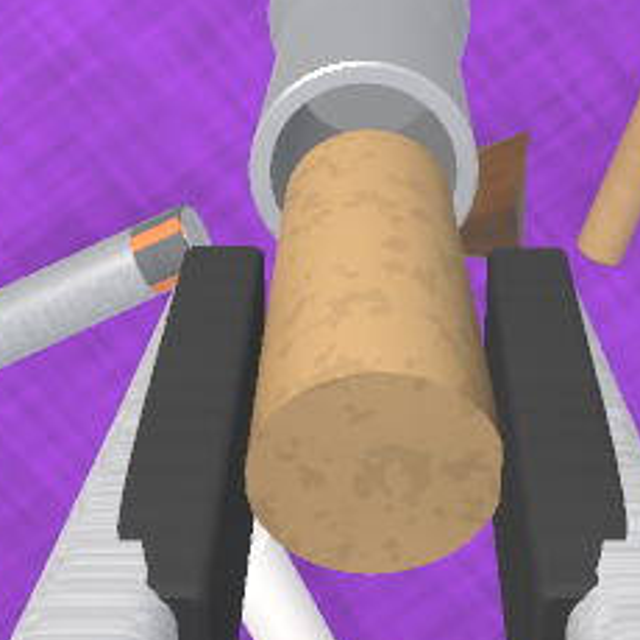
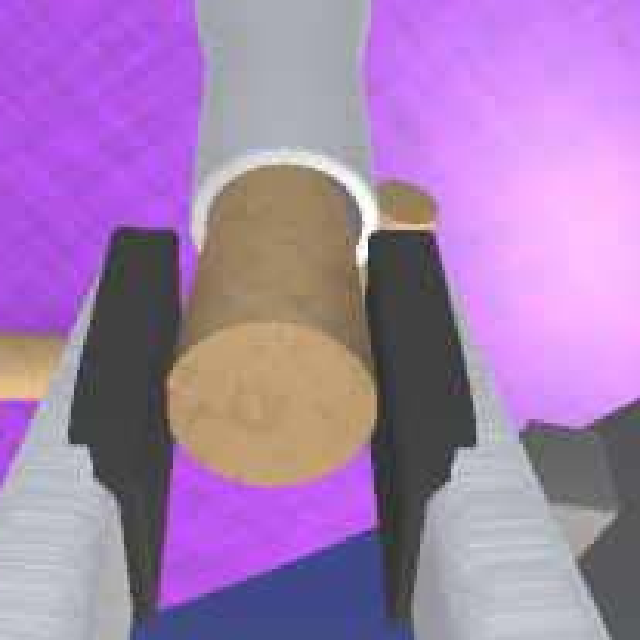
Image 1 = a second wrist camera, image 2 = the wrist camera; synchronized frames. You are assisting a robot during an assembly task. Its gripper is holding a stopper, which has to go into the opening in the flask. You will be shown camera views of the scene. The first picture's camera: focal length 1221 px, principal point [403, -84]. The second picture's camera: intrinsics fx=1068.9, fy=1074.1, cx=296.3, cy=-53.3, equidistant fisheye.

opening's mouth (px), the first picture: [363, 172]
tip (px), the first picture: [368, 202]
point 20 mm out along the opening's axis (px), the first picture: [360, 262]
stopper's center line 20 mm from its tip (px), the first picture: [372, 334]
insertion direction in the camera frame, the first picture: [-0.02, -0.19, 0.98]
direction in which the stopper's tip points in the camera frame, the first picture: [-0.04, -0.36, 0.93]
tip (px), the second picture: [280, 226]
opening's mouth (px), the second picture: [284, 227]
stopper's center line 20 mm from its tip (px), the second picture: [275, 316]
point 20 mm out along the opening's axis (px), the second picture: [285, 339]
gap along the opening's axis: 2.6 mm
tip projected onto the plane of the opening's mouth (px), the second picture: [280, 213]
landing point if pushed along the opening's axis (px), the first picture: [368, 192]
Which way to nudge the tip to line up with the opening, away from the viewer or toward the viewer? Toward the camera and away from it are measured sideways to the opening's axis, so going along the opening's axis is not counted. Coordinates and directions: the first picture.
toward
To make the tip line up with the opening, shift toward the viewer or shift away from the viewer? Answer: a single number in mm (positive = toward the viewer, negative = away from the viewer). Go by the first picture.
2.1
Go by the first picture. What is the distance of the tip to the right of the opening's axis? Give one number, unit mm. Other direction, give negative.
0.6
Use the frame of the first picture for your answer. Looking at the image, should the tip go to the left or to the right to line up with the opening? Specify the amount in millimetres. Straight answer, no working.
0.6 mm left
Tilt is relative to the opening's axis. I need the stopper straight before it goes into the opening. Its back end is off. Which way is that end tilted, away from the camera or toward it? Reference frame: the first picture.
Away from the camera.
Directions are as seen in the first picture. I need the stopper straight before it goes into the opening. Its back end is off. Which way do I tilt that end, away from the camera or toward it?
Toward the camera.
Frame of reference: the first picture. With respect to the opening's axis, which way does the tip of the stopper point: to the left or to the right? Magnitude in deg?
2° left
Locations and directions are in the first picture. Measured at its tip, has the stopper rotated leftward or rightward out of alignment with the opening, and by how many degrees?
Leftward, 2°
